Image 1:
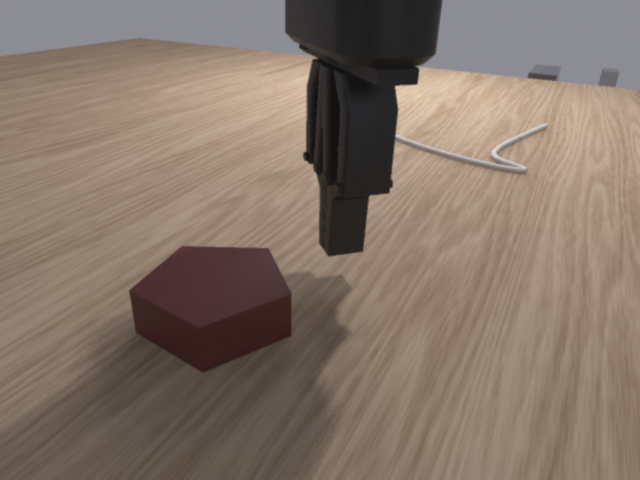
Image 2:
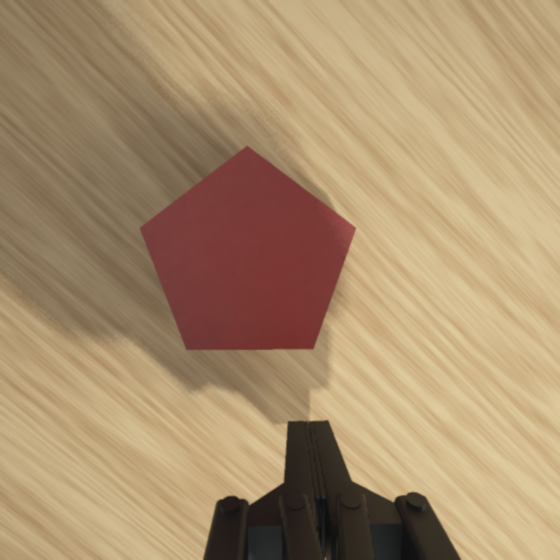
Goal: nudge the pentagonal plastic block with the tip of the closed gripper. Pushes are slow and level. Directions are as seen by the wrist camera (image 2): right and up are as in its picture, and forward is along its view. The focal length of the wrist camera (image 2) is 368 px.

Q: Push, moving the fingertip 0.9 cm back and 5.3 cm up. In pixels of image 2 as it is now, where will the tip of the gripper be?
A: [311, 291]

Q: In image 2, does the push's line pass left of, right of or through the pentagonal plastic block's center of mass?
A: Right of it

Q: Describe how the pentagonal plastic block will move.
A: It slides, and turns counterclockwise by about 25° (seen from above).

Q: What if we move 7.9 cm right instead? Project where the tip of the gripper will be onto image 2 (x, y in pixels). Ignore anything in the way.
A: [537, 444]

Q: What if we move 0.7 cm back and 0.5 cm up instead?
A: [310, 439]

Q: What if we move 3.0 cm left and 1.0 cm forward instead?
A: [224, 432]
